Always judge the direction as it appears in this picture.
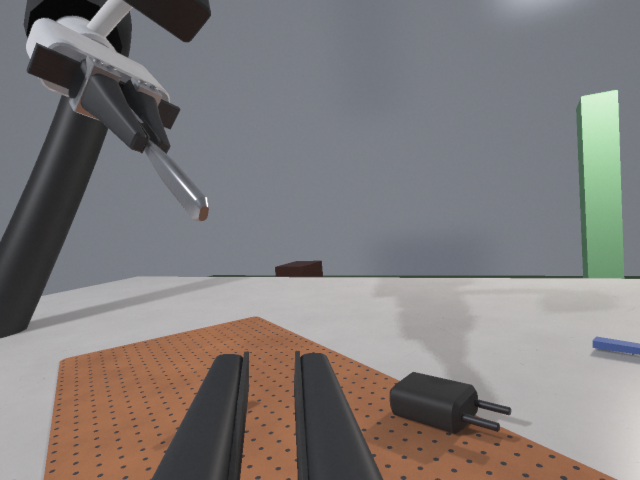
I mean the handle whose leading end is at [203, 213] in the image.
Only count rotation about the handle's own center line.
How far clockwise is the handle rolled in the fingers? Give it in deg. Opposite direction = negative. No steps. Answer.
-18
